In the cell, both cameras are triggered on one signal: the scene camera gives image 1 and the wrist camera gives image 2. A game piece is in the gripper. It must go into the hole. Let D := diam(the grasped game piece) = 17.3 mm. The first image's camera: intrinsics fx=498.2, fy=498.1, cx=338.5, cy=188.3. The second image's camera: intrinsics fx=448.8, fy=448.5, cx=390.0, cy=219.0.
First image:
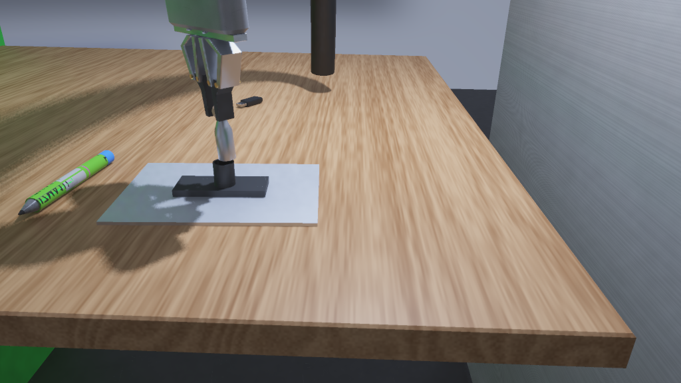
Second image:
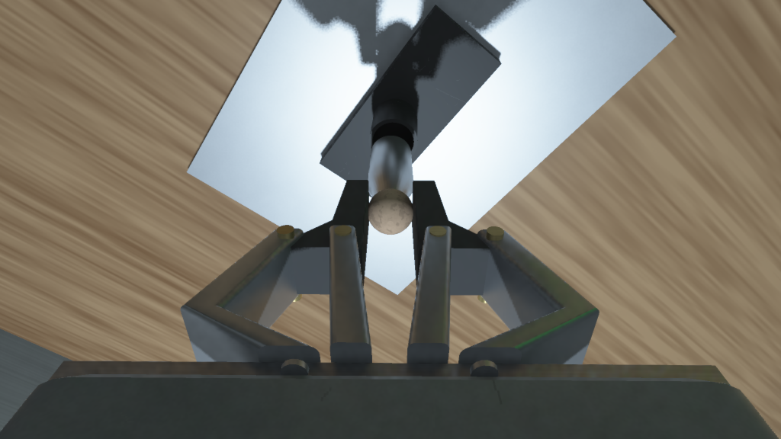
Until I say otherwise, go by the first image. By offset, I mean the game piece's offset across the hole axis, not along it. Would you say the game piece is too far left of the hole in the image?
No

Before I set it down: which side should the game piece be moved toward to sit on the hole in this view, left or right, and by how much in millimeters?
Left, 4 millimeters

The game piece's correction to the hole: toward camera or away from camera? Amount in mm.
Toward camera, 1 mm.

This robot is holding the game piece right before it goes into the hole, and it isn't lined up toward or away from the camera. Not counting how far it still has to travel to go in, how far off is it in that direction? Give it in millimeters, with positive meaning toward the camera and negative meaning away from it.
-1 mm

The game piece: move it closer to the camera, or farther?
Closer

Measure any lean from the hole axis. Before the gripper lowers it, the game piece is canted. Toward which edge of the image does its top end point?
Left

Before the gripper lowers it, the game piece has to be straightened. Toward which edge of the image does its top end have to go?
Right
